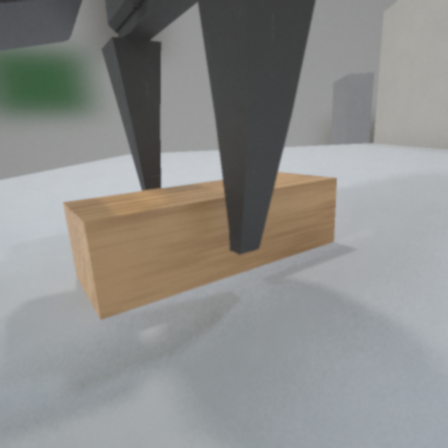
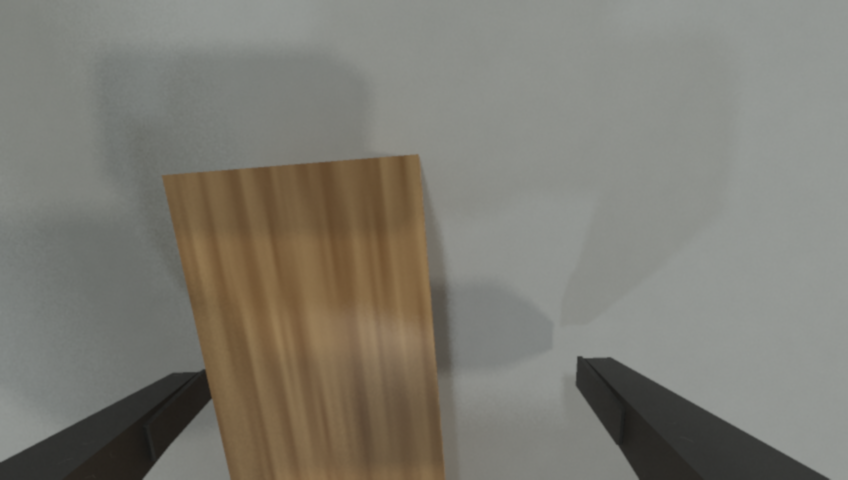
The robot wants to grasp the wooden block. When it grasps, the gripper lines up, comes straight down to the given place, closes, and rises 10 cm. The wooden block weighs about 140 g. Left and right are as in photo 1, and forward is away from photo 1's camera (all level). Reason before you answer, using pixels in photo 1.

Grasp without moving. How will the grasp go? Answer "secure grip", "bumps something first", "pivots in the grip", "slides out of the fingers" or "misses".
Open fingertips: (156, 208) and (238, 248)
Their height above the table: 18 mm
Way in: clear.
The fingers overlap it by 19 mm from their tips.
Width at the pads: 47 mm
Once gripped, the pads press on it head-on.
Weight: about 140 g
Center of mass: (215, 224), 10 mm horizontally from the middle of where it's gripped
The pads can hold that.
Answer: secure grip
